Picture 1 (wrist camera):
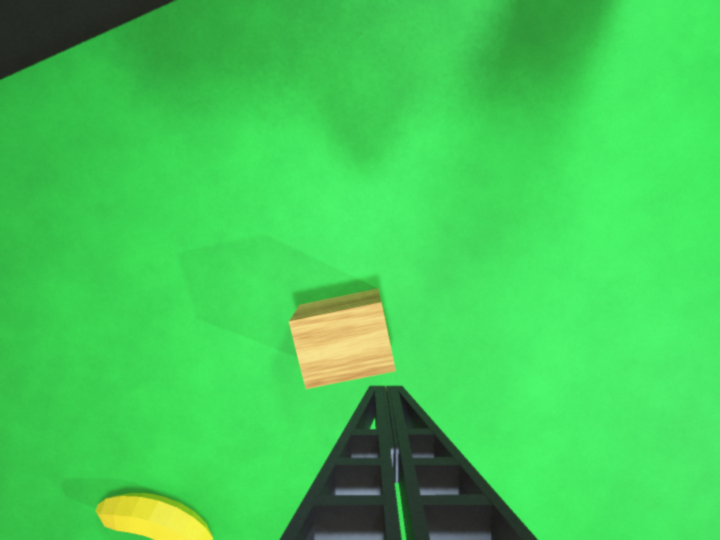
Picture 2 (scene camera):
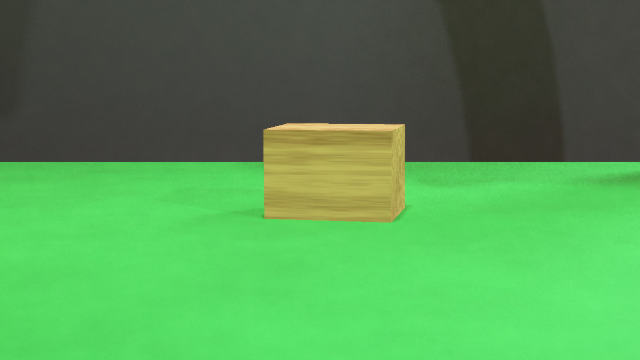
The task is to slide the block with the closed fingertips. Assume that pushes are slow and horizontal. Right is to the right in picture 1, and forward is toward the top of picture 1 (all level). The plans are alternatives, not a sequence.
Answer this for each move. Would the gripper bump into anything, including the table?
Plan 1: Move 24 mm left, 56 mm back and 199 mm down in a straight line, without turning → Yes
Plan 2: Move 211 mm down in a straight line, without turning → No
